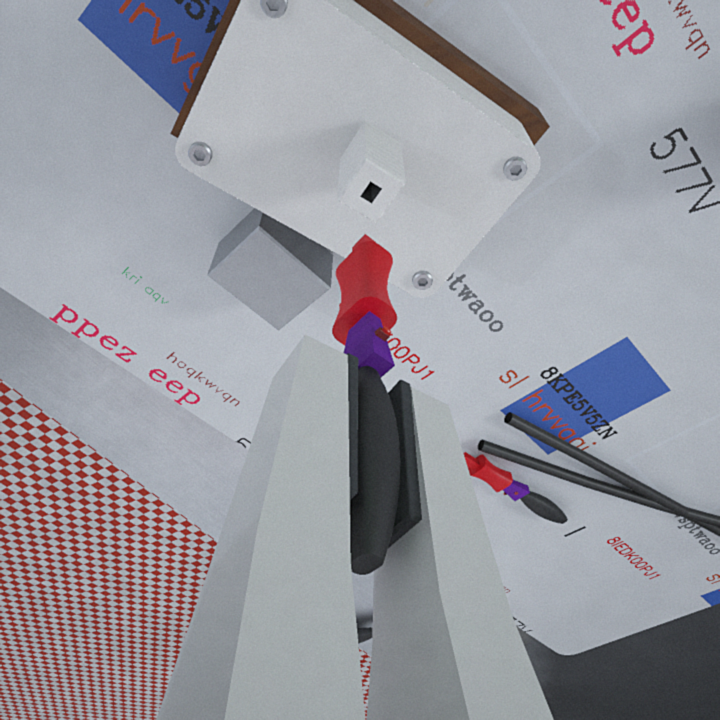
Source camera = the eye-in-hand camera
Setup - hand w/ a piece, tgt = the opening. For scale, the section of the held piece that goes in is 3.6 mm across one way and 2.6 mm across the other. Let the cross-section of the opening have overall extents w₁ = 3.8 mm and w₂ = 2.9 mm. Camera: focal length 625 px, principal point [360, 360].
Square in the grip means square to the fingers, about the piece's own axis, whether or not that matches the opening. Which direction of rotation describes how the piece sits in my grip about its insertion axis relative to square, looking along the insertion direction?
Clockwise
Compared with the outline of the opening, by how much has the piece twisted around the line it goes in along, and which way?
Clockwise, 8°.
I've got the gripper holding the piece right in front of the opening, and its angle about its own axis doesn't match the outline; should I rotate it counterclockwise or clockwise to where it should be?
Rotate it 8° counterclockwise.
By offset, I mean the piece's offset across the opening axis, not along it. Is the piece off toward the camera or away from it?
away
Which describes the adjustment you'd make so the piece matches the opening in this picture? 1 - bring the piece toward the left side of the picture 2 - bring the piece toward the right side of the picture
2
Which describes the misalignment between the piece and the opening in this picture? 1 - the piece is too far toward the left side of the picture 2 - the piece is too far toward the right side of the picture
1
